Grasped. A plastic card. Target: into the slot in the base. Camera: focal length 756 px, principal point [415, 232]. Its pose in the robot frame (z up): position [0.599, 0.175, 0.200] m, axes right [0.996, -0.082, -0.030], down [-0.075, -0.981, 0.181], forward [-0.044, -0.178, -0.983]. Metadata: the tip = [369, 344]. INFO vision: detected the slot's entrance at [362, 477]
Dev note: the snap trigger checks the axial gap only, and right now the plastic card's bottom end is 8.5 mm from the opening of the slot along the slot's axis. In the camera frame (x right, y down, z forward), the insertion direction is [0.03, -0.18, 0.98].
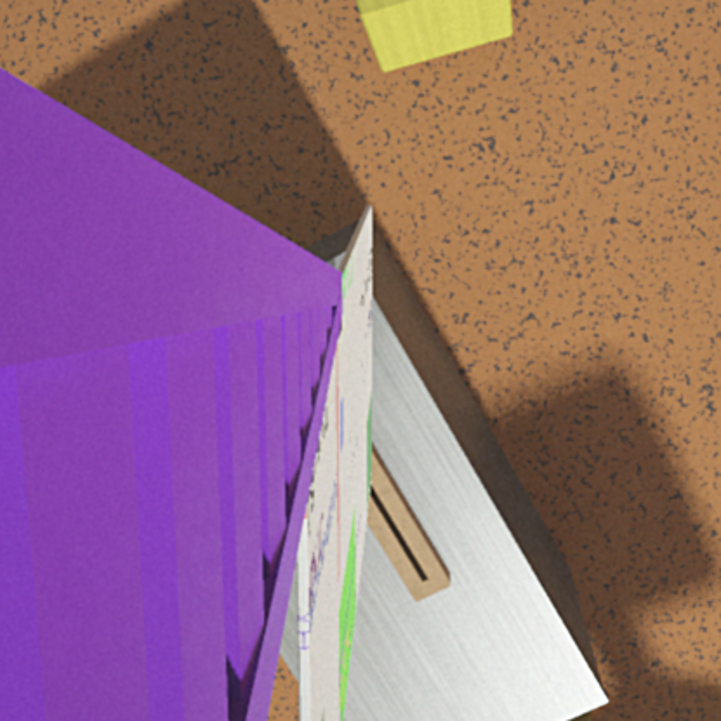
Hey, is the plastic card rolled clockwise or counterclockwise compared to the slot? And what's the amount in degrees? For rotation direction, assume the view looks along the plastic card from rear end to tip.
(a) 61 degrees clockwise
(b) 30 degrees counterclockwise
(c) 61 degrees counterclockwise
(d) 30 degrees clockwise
d
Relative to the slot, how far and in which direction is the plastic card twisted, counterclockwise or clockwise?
It's twisted 30° clockwise.
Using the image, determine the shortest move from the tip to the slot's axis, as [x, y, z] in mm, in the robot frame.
[-5.1, -31.8, 0.0]
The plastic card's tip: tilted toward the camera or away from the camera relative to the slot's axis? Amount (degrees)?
Away, 1 degree
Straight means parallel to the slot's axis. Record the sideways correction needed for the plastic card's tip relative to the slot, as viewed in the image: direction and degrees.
Right, 2°
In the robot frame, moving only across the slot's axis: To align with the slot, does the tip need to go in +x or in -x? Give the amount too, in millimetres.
-x, 5.1 mm
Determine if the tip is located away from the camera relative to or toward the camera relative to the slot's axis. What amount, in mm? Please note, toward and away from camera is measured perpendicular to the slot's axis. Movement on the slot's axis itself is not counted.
Toward, 31.8 mm
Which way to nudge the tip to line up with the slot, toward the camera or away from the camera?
Away
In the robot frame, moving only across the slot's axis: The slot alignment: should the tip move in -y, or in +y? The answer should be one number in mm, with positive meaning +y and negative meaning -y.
-31.8
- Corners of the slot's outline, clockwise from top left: [295, 373], [302, 369], [427, 576], [420, 579]
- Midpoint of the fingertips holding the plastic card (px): [318, 610]
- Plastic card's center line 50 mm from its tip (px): [345, 472]
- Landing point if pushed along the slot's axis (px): [373, 331]
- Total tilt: 2 degrees
